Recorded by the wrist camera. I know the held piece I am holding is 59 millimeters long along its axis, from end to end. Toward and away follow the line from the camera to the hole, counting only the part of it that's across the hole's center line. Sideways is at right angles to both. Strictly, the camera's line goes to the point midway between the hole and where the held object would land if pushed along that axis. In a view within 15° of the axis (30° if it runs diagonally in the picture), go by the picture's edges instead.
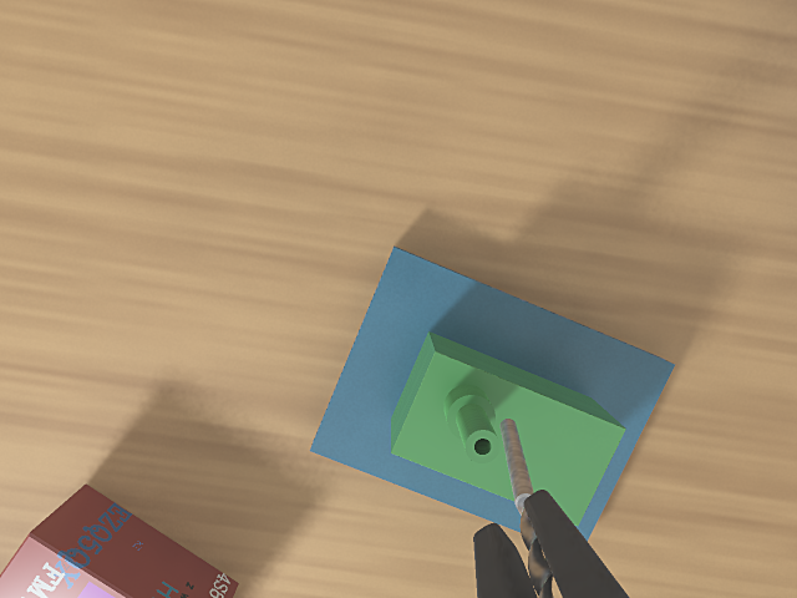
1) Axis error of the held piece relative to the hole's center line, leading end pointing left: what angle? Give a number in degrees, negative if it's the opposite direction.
-7
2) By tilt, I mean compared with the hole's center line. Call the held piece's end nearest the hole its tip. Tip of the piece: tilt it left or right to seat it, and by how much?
Left by 7°
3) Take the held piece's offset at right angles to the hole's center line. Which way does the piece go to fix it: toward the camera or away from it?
Away from the camera, 2.0 mm.
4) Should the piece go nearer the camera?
No
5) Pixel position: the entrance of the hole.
(482, 446)
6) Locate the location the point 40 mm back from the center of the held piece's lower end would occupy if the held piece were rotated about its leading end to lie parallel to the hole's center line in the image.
(574, 542)
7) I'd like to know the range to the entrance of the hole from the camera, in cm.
11.5 cm
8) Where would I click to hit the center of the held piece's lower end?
(507, 425)
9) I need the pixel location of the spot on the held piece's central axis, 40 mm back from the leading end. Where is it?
(540, 565)
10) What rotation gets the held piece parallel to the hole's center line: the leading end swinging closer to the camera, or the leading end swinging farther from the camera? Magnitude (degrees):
Farther, 2°
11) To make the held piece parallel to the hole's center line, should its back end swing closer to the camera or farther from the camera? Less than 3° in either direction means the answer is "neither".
neither
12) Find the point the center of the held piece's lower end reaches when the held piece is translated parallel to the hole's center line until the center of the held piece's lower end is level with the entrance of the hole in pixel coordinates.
(507, 424)
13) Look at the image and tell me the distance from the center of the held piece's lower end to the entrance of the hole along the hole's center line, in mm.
0.3 mm
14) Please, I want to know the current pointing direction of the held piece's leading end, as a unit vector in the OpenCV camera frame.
[0.09, -0.22, 0.97]
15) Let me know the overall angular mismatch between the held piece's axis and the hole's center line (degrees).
8°
